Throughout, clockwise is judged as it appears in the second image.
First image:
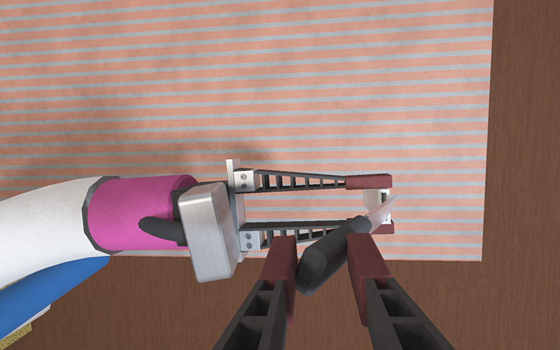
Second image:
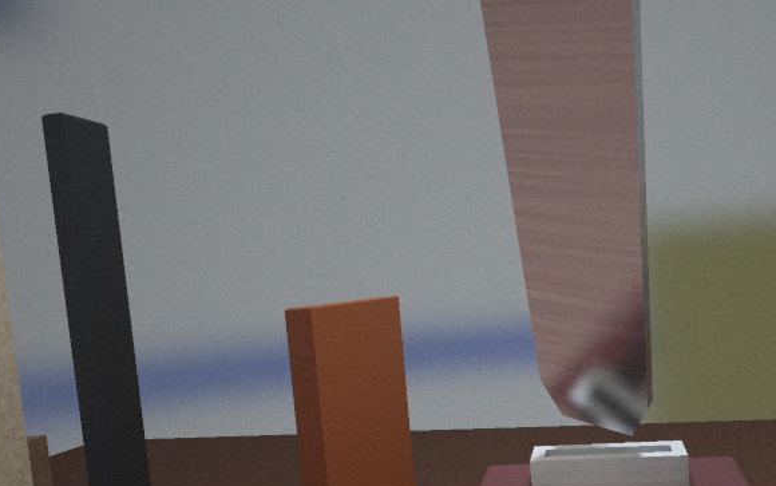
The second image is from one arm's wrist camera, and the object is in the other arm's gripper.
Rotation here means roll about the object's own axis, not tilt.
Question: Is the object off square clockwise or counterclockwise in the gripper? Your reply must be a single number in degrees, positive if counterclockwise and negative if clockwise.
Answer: -28
